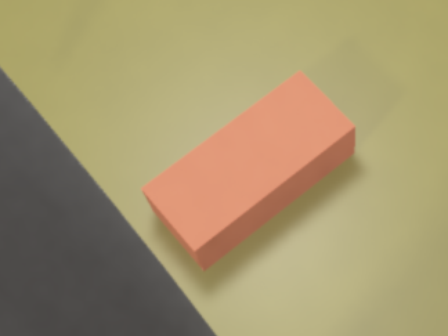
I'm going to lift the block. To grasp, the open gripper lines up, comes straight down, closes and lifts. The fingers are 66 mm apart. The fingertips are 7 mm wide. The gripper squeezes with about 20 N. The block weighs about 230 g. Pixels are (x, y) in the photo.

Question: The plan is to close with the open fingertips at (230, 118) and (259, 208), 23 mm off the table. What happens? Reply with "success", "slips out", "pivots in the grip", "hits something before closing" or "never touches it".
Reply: hits something before closing
